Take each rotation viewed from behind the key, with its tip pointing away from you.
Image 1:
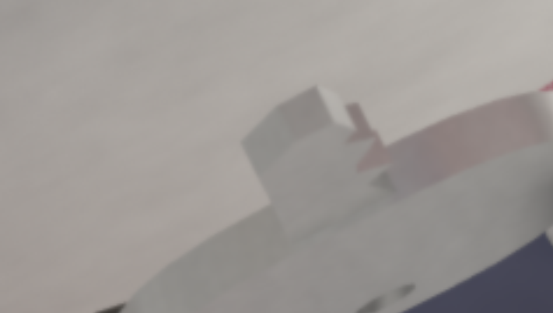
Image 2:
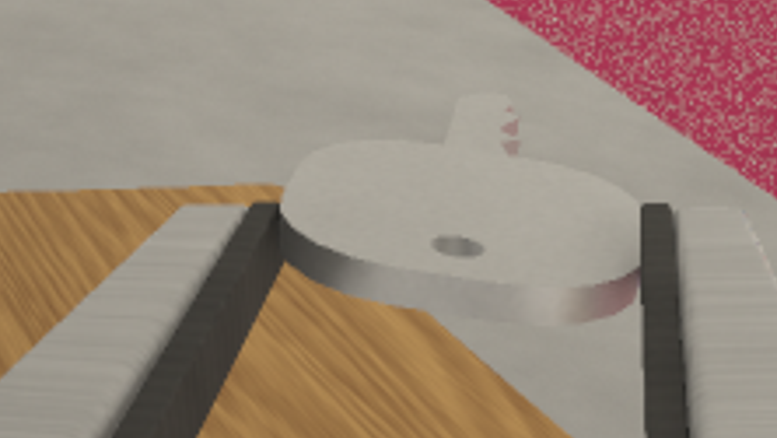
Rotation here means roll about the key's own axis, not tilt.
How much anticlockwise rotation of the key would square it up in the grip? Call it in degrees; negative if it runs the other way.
9
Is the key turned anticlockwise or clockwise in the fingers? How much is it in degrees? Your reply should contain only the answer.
9° clockwise
